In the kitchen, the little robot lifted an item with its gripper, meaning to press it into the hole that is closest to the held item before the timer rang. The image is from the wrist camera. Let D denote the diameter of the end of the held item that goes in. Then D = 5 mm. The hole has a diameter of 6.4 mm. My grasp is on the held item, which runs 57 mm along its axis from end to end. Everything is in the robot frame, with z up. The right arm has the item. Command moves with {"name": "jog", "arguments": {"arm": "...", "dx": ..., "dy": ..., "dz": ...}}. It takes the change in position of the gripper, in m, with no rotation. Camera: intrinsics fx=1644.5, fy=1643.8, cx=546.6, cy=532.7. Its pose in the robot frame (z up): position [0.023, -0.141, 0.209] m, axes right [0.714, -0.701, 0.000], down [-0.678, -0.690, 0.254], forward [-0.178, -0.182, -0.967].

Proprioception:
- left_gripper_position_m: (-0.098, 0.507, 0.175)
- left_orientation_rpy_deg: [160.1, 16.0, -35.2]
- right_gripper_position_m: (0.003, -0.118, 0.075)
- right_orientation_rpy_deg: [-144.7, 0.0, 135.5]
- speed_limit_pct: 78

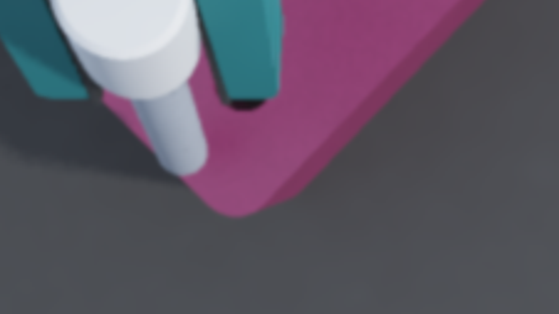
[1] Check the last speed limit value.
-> 78%

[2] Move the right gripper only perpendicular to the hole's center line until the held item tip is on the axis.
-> {"name": "jog", "arguments": {"arm": "right", "dx": 0.008, "dy": 0.002, "dz": 0.000}}

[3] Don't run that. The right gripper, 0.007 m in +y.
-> {"name": "jog", "arguments": {"arm": "right", "dx": 0.000, "dy": 0.007, "dz": 0.000}}
